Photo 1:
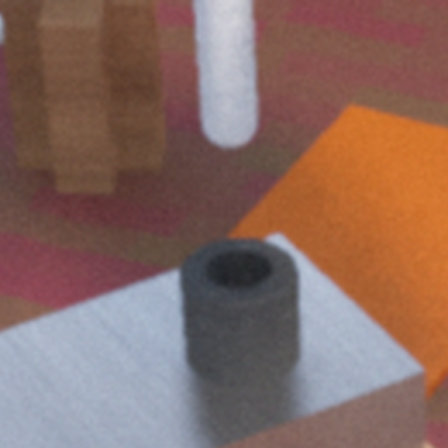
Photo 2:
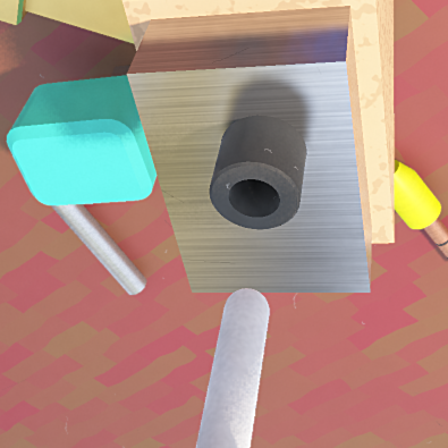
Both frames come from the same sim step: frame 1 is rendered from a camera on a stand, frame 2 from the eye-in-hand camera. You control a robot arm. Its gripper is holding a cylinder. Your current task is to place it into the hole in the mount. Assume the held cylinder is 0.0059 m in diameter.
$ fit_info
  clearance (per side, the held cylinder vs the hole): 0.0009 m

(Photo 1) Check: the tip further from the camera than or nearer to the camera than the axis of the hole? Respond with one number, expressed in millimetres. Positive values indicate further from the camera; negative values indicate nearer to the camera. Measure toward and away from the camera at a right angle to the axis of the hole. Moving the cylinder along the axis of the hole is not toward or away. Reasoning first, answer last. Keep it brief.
Photo 1: tip at (231, 142), hole at (238, 269)
Photo 2: tip at (249, 294), hole at (254, 198)
Let g be the gap along the axis, d the offset away from photo 1's camera, and s the offset to the right in photo 1
s ≈ -0.1 mm
In photo 1 it looks 13.4 mm out along the axis: 0.83 g + 0.56 d = 13.4
In photo 2 it looks 1.8 mm across the axis (right is positive): -0.98 d + 0.19 s = 1.8
Solving: g = 17.4 mm, d = -1.9 mm
Answer: -1.9
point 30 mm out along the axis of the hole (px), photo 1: (225, 27)
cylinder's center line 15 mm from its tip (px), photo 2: (232, 393)
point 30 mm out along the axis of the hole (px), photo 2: (221, 371)
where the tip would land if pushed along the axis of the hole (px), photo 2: (265, 202)
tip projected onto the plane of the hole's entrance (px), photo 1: (238, 278)
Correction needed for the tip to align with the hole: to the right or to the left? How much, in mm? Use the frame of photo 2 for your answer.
1.8 mm left
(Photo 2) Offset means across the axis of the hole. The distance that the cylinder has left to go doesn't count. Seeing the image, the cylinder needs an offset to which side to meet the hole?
The left
